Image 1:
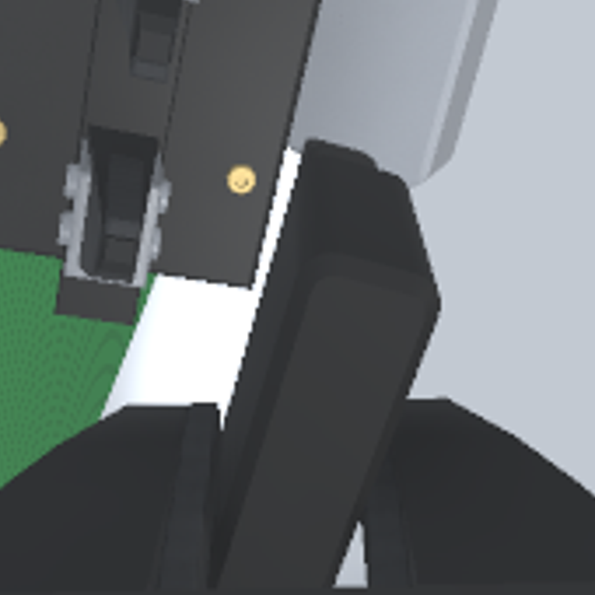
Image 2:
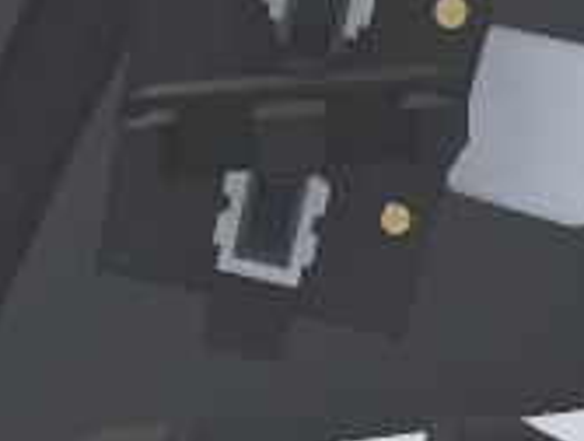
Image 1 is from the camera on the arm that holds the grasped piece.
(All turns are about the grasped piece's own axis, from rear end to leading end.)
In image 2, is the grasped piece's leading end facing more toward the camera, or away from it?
toward
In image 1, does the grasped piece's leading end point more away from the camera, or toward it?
away
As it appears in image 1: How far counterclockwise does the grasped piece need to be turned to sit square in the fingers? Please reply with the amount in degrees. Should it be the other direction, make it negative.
17.3
